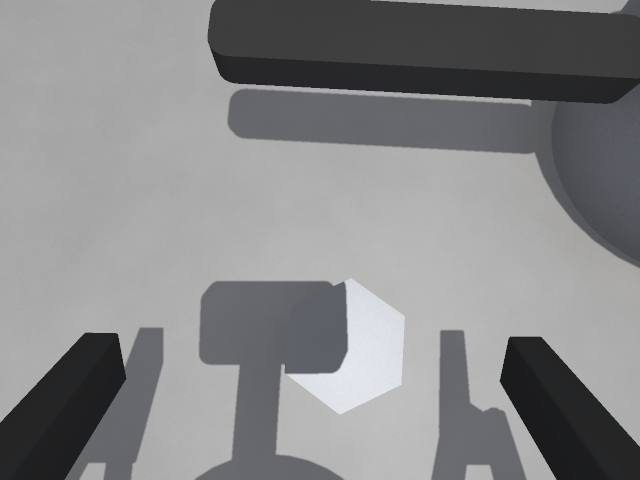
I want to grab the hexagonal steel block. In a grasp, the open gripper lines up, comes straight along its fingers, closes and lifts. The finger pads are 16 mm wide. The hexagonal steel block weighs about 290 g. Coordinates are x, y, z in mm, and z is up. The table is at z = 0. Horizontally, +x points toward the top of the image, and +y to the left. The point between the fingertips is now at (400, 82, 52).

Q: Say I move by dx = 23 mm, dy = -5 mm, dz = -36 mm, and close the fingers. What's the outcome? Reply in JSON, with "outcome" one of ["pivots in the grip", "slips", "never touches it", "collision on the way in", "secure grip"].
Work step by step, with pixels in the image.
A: Open fingertips: (183, 289) and (469, 292)
Their height above the table: 16 mm
Way in: clear.
The fingers overlap it by 22 mm from their tips.
Width at the pads: 38 mm
Once gripped, the pads press on it head-on.
Weight: about 290 g
Center of mass: (342, 343)
The pads can hold that.
Answer: {"outcome": "secure grip"}

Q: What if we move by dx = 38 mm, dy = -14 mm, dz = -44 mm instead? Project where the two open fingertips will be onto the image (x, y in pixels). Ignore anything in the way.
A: (215, 253) and (481, 256)

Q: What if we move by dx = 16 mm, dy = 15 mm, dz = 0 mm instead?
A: (75, 298) and (447, 302)

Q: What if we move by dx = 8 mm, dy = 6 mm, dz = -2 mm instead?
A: (107, 326) and (476, 329)
